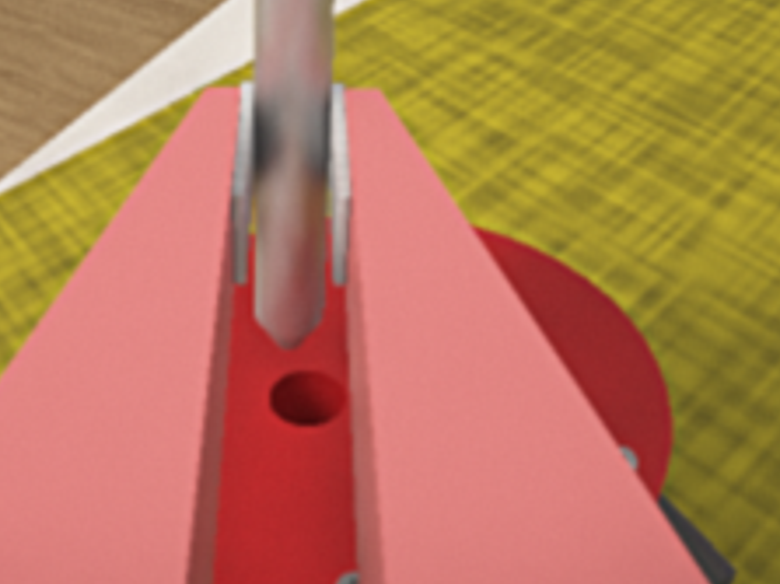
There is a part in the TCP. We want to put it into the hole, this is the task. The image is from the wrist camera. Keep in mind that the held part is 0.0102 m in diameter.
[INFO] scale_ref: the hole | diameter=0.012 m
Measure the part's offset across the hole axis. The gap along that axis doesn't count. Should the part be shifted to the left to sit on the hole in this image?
No
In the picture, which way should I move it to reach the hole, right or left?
right
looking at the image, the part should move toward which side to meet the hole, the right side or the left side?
the right side
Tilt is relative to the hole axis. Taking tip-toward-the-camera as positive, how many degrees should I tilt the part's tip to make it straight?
-3 degrees
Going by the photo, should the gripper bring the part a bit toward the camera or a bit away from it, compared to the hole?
A bit toward the camera, 3.0 mm.
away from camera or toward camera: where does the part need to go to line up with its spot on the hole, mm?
toward camera, 3.0 mm
